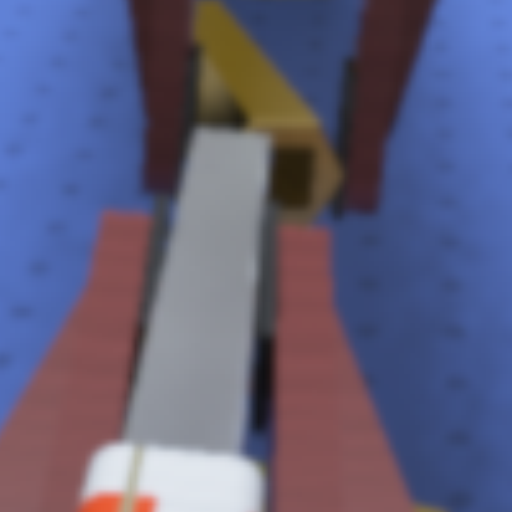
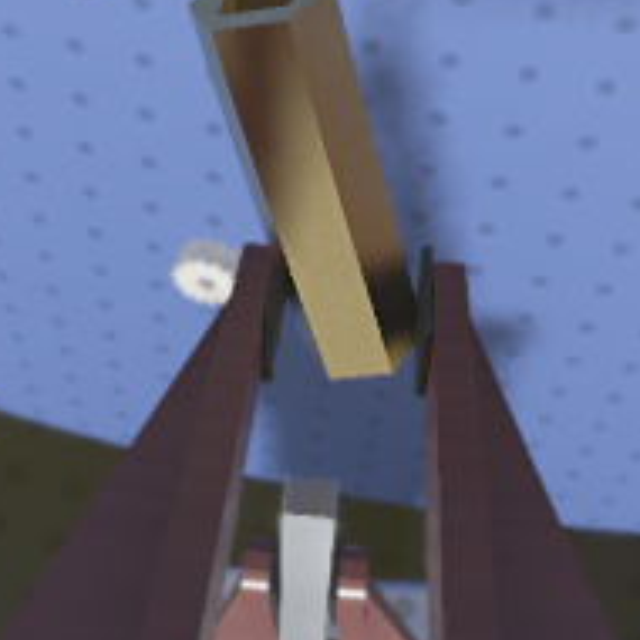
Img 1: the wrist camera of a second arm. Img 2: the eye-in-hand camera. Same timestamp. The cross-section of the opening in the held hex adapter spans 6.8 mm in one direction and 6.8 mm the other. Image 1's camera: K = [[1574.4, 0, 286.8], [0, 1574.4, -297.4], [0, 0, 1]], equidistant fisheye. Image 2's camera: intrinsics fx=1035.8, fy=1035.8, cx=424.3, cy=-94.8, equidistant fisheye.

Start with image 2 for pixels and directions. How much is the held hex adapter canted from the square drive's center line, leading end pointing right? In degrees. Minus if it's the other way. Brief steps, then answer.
Leading end at (364, 338)
30 mm back along its center line: (298, 127)
If it were straight, that would be at (386, 125)
The difference has a component of 88.0 px left
At about 10.48 px/mm, that's 88.0 / 10.48 = 8.4 mm
Its rear end leans asin(8.4 / 30) = 16° that way, so its leading end points right
Answer: 16
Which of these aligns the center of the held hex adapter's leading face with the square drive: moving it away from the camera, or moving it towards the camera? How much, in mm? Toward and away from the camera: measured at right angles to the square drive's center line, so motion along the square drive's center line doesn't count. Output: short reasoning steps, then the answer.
Image 2: leading end at (364, 338), square drive at (310, 497)
Image 1: leading end at (280, 178), square drive at (229, 165)
Let g be the gap along the axis, d the offset away from image 2's camera, and s the offset to the right in image 2
s ≈ 4.7 mm
In image 2 it looks 18.6 mm out along the axis: 0.56 g + 0.83 d - 0.03 s = 18.6
In image 1 it looks -0.5 mm out along the axis: 0.35 g - 0.93 d + 0.05 s = -0.5
Solving: g = 20.7 mm, d = 8.6 mm
Answer: Towards, 8.6 mm
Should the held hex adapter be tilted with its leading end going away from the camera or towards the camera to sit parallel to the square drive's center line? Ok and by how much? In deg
0°
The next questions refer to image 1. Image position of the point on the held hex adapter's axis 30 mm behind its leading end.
(214, 83)
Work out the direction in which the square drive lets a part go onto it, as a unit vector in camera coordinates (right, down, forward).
[-0.02, 0.06, -1.00]
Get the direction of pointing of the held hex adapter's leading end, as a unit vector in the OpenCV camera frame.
[0.26, 0.09, -0.96]
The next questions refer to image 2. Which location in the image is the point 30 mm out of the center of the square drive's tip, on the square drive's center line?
(320, 334)
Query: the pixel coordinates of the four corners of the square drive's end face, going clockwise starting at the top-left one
(286, 474), (338, 479), (335, 521), (281, 515)
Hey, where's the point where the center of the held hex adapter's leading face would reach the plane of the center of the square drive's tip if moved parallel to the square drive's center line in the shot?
(353, 445)
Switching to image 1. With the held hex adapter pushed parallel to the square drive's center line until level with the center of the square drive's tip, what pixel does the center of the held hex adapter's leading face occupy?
(275, 262)
